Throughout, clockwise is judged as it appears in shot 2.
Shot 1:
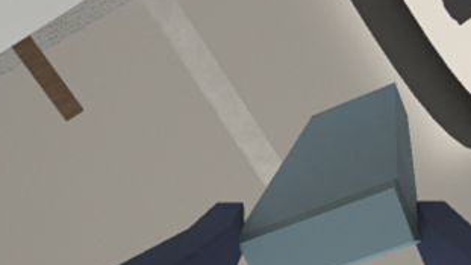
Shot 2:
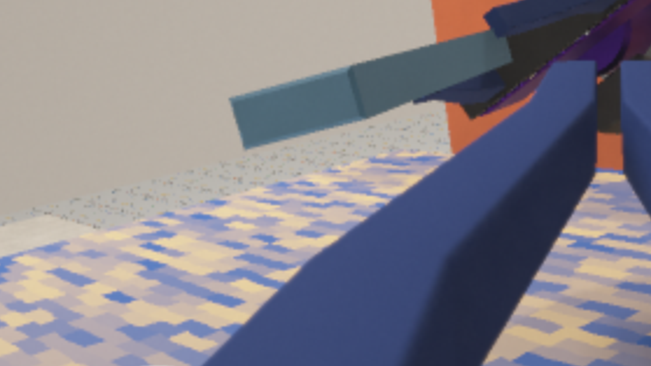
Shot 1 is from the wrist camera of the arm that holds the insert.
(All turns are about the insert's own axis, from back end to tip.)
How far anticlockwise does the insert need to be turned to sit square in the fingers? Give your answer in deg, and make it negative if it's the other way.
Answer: 22
